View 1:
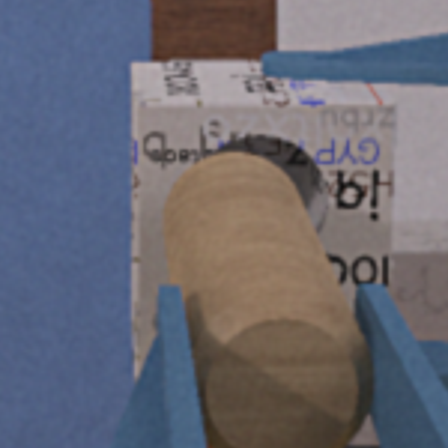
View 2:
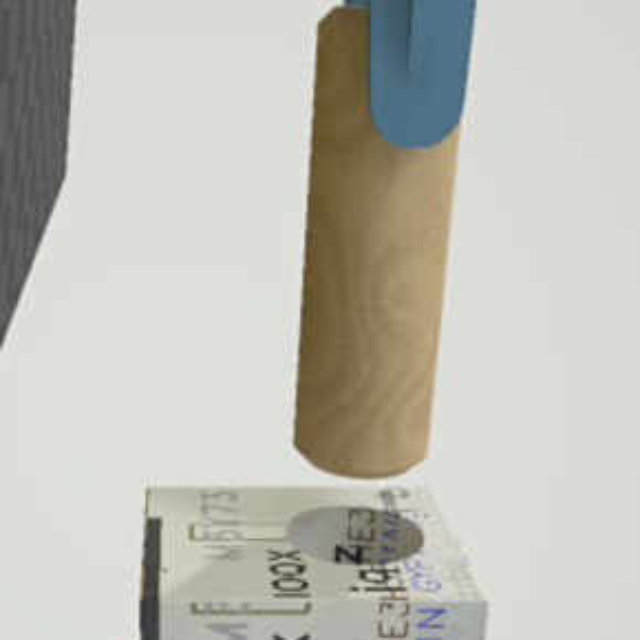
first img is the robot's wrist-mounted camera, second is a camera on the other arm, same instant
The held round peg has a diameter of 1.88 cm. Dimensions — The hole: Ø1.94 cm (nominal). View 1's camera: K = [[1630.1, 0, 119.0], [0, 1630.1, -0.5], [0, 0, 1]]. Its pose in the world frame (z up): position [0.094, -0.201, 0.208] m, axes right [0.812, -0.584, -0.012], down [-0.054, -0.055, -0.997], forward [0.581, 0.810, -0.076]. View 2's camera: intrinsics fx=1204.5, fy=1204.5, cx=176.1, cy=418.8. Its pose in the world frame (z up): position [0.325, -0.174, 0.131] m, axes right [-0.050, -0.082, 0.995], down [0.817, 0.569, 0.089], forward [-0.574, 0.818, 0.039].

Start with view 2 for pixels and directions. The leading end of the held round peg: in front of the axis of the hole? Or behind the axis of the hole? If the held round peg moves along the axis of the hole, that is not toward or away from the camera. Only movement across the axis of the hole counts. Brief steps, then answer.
View 2: tip at (358, 459), hole at (353, 534)
View 1: tip at (231, 217), hole at (258, 202)
Let g be the gap along the axis, d the offset away from view 2's camera, and s the offset to the right in view 2
s ≈ 0.1 mm
In view 2 it looks 10.5 mm out along the axis: 0.91 g + 0.42 d = 10.5
In view 1 it looks -4.0 mm across the axis (right is positive): -0.89 d + 0.46 s = -4.0
Solving: g = 9.4 mm, d = 4.5 mm
So: behind

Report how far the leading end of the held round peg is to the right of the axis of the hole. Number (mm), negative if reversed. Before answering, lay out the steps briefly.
Tip at (358, 459), hole at (353, 534)
Gap along the axis ≈ 9.4 mm
Pushed straight in, it lands at (355, 520)
Its miss has a component of 0.8 px to the right
Scale that way ≈ 7.18 px/mm
Offset = 0.8 / 7.18 = 0.1 mm
So: 0.1

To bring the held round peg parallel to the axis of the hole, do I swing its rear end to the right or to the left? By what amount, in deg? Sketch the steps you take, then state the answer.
Tip at (358, 459)
30 mm back along its center line: (375, 247)
If it were straight, that would be at (370, 247)
The difference has a component of 5.0 px to the right
At about 7.7 px/mm, that's 5.0 / 7.7 = 0.6 mm
Its rear end leans asin(0.6 / 30) = 1° that way, so its tip points to the left
So: 1 degree left
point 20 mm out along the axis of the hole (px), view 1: (273, 248)
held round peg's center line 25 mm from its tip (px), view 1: (249, 276)
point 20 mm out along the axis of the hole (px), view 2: (361, 398)
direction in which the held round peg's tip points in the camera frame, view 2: [-0.02, 0.94, 0.34]
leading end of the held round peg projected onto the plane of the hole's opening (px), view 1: (226, 196)

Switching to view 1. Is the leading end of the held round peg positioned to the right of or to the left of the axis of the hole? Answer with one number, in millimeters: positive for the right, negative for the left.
-4.1
